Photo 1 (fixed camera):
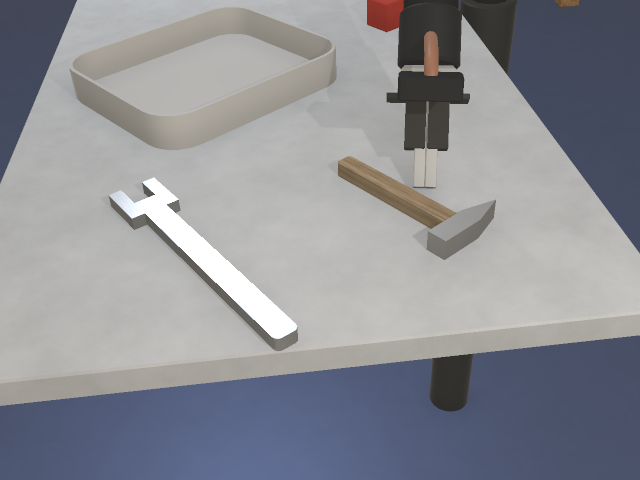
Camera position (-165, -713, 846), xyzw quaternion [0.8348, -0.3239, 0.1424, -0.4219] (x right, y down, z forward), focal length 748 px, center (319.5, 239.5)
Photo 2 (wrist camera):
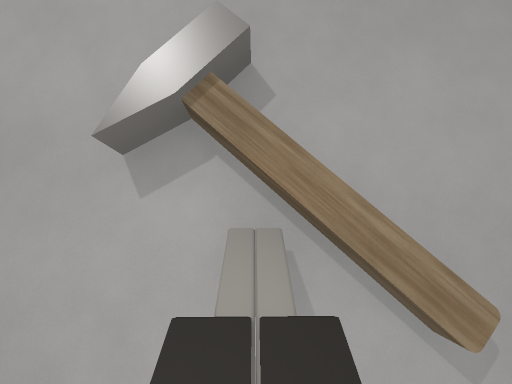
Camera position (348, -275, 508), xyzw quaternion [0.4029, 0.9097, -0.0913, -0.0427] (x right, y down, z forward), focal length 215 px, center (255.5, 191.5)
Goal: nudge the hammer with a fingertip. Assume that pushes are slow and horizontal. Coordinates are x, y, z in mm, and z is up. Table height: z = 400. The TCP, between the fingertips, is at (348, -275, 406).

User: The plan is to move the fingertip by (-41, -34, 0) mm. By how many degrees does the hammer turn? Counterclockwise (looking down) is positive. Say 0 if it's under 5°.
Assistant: 26
